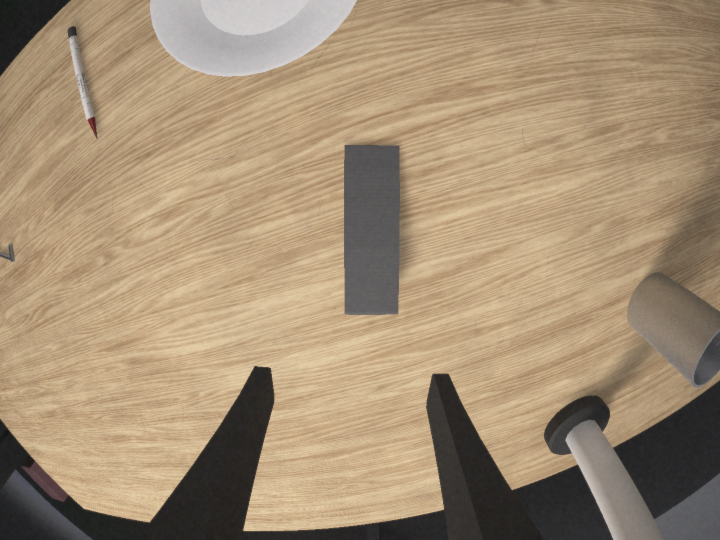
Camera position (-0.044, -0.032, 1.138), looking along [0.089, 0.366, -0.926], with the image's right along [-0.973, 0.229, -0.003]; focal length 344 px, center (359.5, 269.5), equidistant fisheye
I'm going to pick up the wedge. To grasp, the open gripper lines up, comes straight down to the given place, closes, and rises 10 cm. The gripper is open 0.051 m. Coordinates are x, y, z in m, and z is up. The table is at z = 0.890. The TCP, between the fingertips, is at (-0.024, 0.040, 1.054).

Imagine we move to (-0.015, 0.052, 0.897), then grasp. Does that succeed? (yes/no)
no

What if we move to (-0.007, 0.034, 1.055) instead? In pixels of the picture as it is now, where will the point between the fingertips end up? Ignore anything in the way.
(294, 382)

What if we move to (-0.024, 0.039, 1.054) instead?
(350, 386)
